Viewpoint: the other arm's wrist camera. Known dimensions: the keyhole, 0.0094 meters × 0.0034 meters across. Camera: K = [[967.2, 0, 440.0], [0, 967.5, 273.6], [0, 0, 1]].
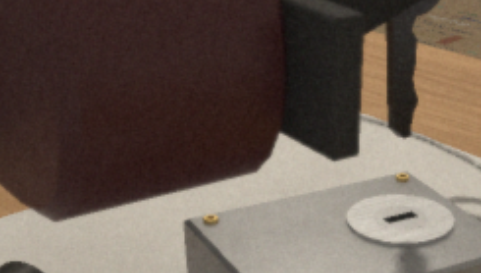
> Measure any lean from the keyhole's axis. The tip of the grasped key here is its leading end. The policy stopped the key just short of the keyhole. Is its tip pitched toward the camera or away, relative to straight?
Its tip is pitched toward the camera.

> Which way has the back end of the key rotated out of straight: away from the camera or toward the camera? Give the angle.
Away from the camera, 4°

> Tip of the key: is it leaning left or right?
Right.

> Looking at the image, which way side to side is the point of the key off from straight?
Right

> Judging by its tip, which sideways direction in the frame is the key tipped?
Right
